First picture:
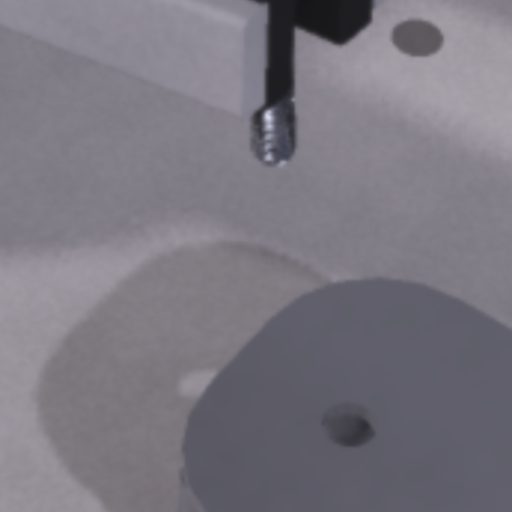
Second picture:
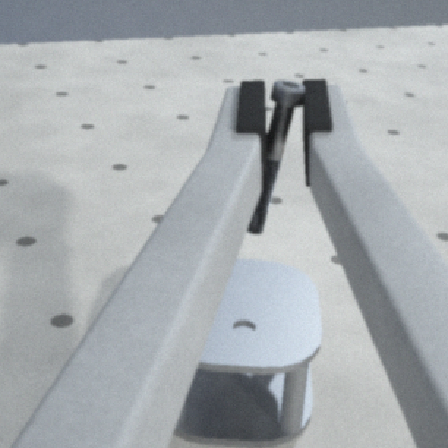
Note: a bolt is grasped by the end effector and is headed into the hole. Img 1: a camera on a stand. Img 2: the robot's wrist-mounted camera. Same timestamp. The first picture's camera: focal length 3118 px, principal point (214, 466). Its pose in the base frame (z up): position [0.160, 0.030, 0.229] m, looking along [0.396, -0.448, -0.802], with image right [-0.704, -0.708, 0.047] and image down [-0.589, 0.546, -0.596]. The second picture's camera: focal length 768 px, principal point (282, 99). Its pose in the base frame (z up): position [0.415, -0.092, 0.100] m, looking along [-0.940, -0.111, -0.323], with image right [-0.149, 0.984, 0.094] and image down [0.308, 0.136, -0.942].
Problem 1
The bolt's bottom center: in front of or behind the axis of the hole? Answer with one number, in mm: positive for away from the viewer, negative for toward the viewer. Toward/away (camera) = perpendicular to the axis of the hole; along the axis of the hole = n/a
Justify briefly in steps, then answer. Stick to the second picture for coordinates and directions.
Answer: The second picture: bottom at (253, 230), hole at (244, 326)
The first picture: bottom at (273, 149), hole at (349, 424)
Let g be the gap along the axis, d the offset away from the second picture's camera, and s the offset to the right in the second picture
s ≈ 0.1 mm
In the second picture it looks 18.4 mm out along the axis: 0.81 g + 0.58 d = 18.4
In the first picture it looks -9.8 mm across the axis (right is positive): 0.87 d - 0.49 s = -9.8
Solving: g = 30.7 mm, d = -11.2 mm
So: -11.2
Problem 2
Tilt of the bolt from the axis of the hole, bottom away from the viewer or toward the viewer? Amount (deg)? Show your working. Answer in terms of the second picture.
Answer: If it were straight, the bolt would be seen about 61° from end-on
It's seen about 62° from end-on
Its top leans 62 - 61 = 1° away from the viewer, so its bottom points toward the viewer
So: 1° toward
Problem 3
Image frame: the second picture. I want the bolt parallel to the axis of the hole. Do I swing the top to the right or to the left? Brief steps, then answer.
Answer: Bottom at (253, 230)
30 mm back along its center line: (289, 89)
If it were straight, that would be at (266, 86)
The difference has a component of 22.6 px to the right
At about 5.39 px/mm, that's 22.6 / 5.39 = 4.2 mm
Its top leans asin(4.2 / 30) = 8° that way, so its bottom points to the left
So: left
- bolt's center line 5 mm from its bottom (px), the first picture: (273, 115)
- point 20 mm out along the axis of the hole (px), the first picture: (367, 288)
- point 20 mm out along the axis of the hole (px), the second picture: (251, 248)
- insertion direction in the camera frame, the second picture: [-0.09, 0.94, 0.32]
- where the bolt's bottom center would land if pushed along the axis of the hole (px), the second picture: (241, 359)
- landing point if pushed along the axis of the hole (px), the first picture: (253, 366)
